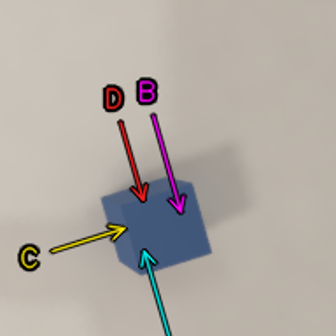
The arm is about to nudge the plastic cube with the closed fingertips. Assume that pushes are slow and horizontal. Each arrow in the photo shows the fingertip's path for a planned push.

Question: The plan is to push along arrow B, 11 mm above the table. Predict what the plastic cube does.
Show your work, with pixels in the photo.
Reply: The push goes from (153, 115) to (180, 211).
In the photo, it goes mostly down.
The center of mass is at (153, 224).
The push's line passes right of the center of mass.
Pushing down, right of the center of mass, turns it clockwise.
Answer: It slides, and turns clockwise by about 30° (seen from above).
